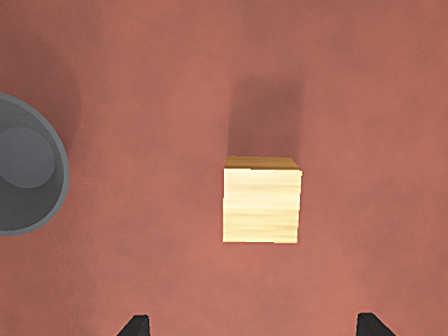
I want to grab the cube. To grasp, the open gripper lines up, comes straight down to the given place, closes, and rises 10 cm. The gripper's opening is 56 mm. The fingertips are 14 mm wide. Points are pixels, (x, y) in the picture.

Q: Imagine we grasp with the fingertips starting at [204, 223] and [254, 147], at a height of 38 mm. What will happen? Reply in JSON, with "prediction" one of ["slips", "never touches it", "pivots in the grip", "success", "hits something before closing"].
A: {"prediction": "slips"}
